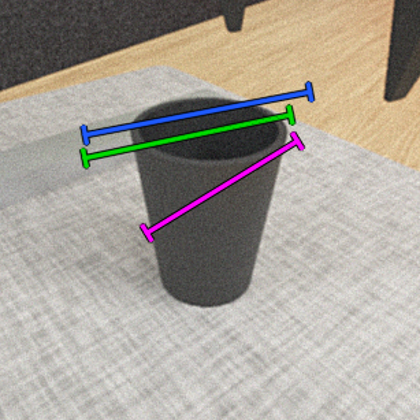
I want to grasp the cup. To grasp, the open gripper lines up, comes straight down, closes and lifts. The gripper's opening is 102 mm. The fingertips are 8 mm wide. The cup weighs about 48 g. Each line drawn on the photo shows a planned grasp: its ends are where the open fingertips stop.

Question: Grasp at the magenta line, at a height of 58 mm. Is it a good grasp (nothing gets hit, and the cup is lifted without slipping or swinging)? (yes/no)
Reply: yes
